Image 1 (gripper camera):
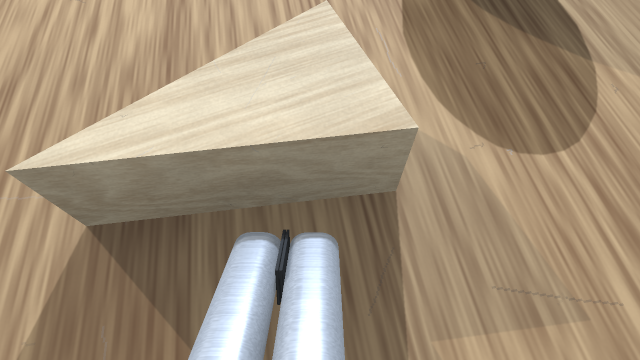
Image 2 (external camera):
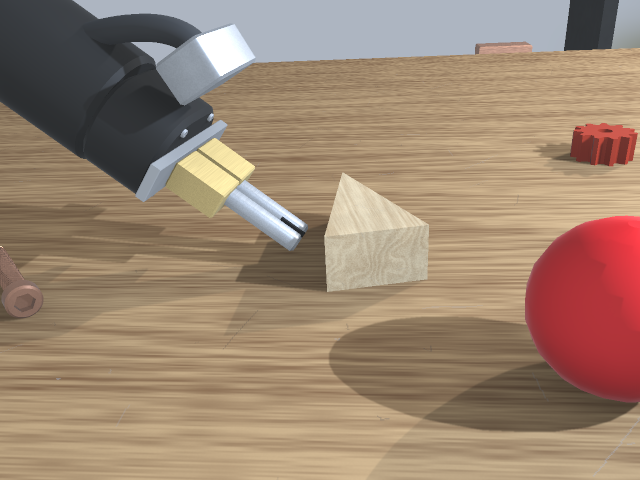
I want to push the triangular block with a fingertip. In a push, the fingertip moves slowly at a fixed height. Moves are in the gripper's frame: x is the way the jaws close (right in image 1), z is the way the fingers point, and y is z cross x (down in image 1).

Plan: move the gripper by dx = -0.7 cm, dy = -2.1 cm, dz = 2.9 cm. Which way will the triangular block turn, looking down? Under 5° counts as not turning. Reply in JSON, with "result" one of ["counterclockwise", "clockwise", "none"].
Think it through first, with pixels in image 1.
The push goes from (287, 244) to (270, 133).
In image 1, it goes mostly up.
The center of mass is at (269, 128). Projected to the push's height, it's at (270, 133).
The push's line passes through the center of mass.
Pushing up, through the center of mass, slides it with almost no turn.
Answer: {"result": "none"}
